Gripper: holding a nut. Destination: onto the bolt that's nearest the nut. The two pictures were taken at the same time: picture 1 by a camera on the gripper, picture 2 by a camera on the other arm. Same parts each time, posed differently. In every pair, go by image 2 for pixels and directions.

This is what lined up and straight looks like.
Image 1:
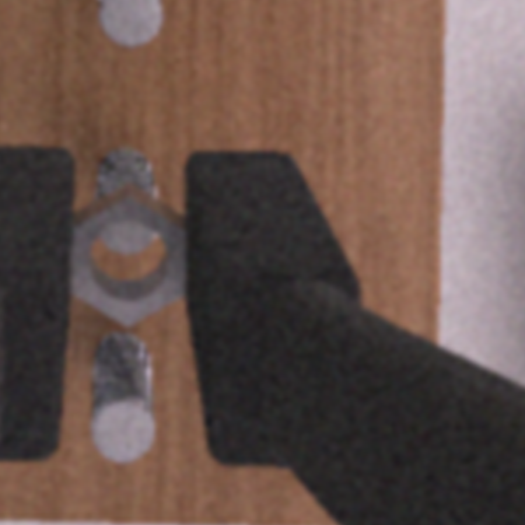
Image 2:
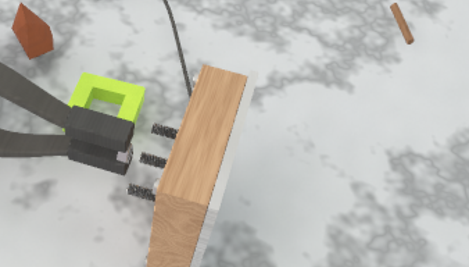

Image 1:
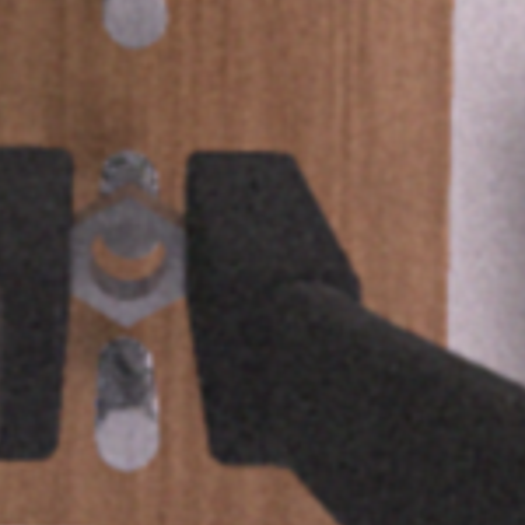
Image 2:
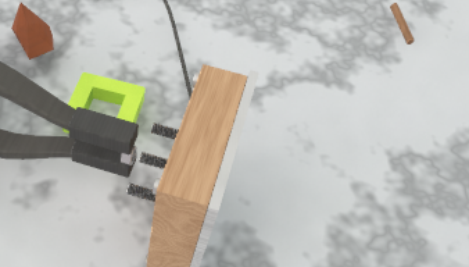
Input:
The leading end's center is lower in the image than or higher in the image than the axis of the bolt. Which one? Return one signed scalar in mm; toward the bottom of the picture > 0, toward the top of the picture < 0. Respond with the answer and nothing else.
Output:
0.3
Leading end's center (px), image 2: (133, 155)
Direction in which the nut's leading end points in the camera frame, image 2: [0.95, 0.27, -0.15]
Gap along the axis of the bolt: 3.5 mm

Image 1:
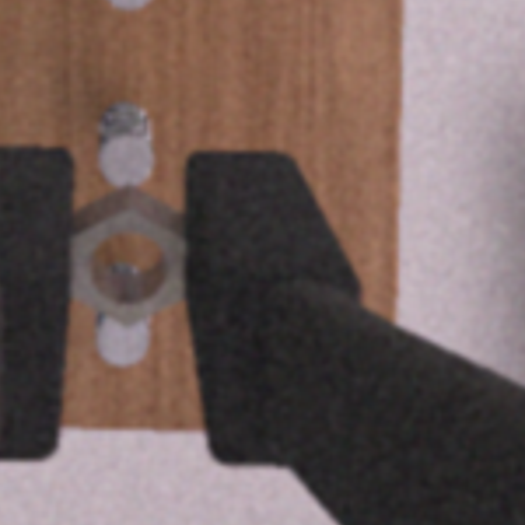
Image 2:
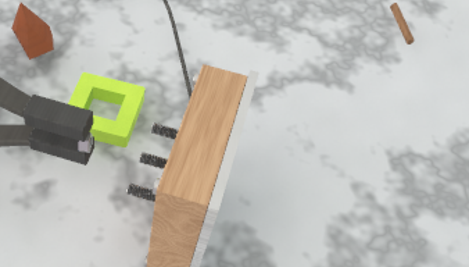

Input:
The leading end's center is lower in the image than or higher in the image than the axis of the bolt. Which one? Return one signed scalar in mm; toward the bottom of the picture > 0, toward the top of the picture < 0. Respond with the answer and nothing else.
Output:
0.2
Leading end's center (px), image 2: (90, 142)
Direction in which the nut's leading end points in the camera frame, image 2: [0.99, 0.13, -0.04]
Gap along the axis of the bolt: 26.2 mm

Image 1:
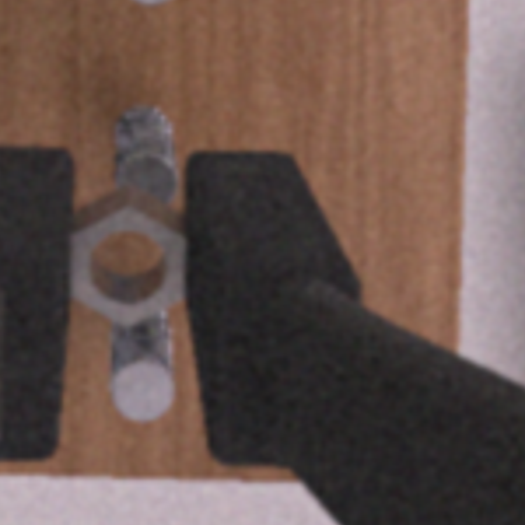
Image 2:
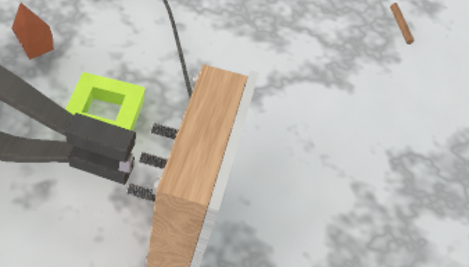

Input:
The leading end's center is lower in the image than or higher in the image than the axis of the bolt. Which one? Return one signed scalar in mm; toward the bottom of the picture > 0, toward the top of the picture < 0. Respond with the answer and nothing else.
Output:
4.2
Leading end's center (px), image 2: (131, 163)
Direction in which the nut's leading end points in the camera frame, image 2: [0.98, 0.19, -0.07]
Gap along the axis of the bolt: 3.5 mm
